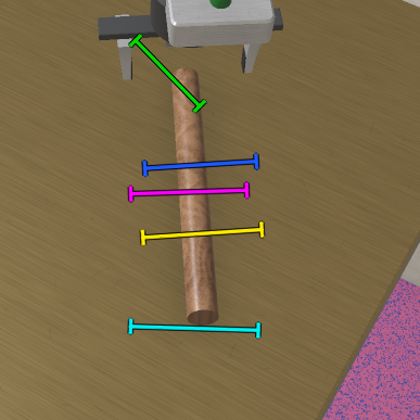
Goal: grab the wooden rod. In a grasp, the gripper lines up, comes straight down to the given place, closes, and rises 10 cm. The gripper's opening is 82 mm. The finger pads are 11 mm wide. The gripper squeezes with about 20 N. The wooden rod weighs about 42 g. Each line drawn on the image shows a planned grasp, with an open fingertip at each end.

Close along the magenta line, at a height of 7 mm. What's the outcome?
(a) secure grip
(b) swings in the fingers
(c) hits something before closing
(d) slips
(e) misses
a
